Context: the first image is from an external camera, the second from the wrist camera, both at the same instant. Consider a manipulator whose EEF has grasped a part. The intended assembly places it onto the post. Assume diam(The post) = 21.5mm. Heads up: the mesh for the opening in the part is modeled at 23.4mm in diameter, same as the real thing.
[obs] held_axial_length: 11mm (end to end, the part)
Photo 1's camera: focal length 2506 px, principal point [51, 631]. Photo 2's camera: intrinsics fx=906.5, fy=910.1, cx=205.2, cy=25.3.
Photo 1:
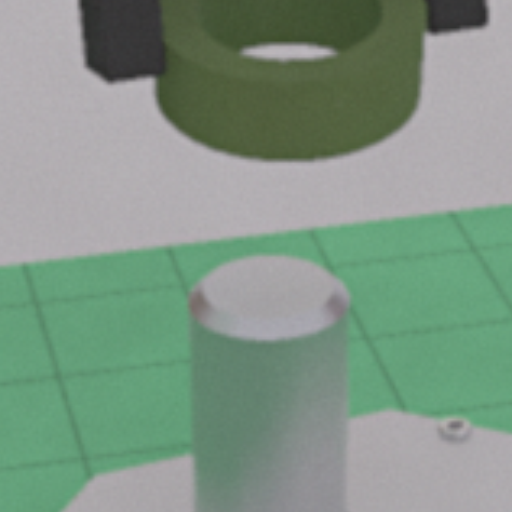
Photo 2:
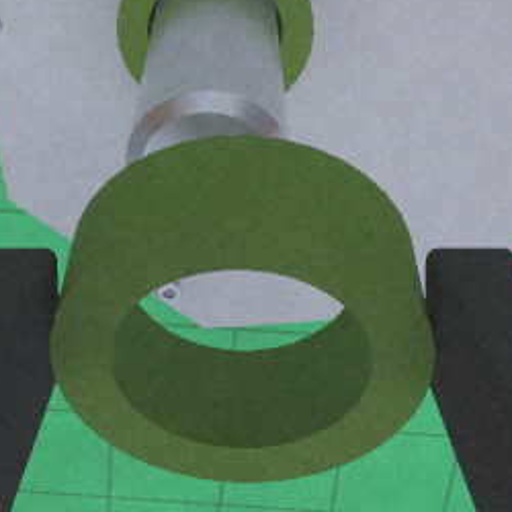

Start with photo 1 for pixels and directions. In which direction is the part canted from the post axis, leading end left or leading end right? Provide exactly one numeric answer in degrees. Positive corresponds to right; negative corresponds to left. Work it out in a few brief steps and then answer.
Leading end at [287, 91]
10 mm back along its center line: [289, 21]
If it were straight, that would be at [287, 17]
The difference has a component of 1.9 px right
At about 7.96 px/mm, that's 1.9 / 7.96 = 0.2 mm
Its tail end leans asin(0.2 / 10) = 1° that way, so its leading end points left
Answer: -1
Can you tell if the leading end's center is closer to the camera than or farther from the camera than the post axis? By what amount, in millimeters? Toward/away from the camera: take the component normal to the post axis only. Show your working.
Photo 1: leading end at [287, 91], post at [268, 286]
Photo 2: leading end at [241, 270], post at [207, 172]
Let g be the gap along the axis, d the offset away from photo 1's camera, and s the offset to the right in photo 1
s ≈ 2.6 mm
In photo 1 it looks 24.8 mm out along the axis: 0.88 g + 0.47 d = 24.8
In photo 2 it looks 9.4 mm out along the axis: 0.54 g - 0.82 d + 0.2 s = 9.4
Solving: g = 25.1 mm, d = 5.7 mm
Answer: farther, 5.7 mm
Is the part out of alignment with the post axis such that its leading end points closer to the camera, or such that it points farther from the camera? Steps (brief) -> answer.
If it were straight, the part would be seen about 66° from end-on
It's seen about 59° from end-on
Its tail end leans 66 - 59 = 7° closer to the camera, so its leading end points farther from the camera
Answer: farther
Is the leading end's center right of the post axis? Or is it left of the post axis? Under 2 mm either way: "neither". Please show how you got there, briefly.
Leading end at [287, 91], post at [268, 286]
Gap along the axis ≈ 25.2 mm
Pushed straight on, it lands at [287, 266]
Its miss has a component of 19.5 px right
Scale that way ≈ 7.51 px/mm
Offset = 19.5 / 7.51 = 2.6 mm
Answer: right
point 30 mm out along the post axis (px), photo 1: [266, 74]
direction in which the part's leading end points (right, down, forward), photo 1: [0.04, 0.73, 0.68]
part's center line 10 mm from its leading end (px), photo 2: [240, 352]
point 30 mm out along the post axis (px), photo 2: [199, 340]
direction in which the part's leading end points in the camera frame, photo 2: [0.04, -0.51, 0.86]
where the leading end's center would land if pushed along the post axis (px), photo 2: [240, 141]
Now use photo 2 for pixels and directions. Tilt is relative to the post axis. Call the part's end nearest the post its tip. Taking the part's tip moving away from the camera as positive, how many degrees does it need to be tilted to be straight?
7°
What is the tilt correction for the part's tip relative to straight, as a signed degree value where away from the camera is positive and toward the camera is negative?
+7°
